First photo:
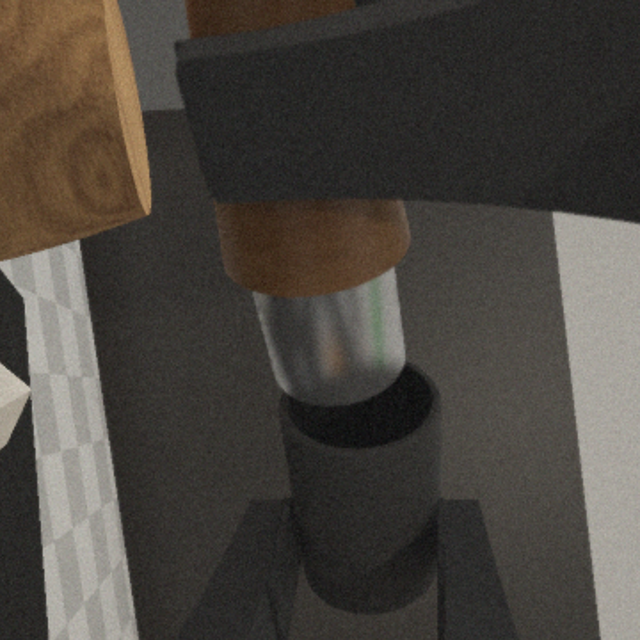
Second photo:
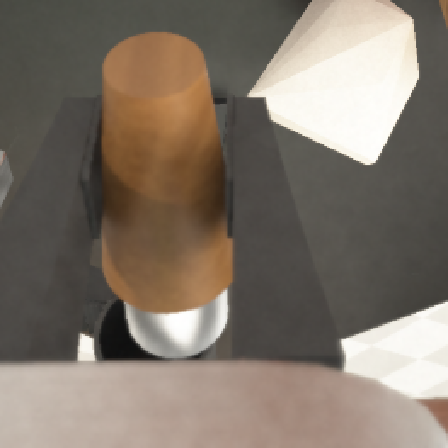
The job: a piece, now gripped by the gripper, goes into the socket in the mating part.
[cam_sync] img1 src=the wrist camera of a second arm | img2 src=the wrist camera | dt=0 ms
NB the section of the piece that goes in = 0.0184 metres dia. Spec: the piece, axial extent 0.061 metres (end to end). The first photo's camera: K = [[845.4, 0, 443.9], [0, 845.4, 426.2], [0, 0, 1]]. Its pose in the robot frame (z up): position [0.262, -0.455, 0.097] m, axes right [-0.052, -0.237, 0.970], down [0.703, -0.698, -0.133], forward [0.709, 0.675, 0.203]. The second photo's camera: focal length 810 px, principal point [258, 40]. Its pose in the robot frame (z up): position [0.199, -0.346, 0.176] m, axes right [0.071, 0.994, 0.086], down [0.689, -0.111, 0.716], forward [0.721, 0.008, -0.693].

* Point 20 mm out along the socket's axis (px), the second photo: [143, 277]
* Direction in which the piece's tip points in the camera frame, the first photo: [0.07, 0.75, 0.66]
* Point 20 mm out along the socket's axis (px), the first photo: [351, 273]
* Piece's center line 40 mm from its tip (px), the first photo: [283, 72]

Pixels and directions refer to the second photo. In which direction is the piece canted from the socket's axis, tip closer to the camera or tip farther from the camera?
Closer

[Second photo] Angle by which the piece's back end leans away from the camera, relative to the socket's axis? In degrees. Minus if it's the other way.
4.5
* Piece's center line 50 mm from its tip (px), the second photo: [159, 123]
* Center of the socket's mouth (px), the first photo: [360, 399]

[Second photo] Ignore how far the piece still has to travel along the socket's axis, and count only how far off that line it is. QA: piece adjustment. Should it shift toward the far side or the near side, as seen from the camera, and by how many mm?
Near side, 1 mm

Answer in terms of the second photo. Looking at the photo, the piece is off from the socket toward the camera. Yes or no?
No
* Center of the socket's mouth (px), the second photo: [153, 332]

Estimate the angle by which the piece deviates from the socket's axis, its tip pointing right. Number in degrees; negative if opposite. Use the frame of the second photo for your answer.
-1.4
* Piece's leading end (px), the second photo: [178, 314]
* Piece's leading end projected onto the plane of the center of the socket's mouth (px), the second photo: [179, 320]
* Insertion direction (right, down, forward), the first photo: [-0.01, 0.75, 0.66]
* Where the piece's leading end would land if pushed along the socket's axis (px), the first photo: [342, 381]
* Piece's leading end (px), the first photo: [340, 365]
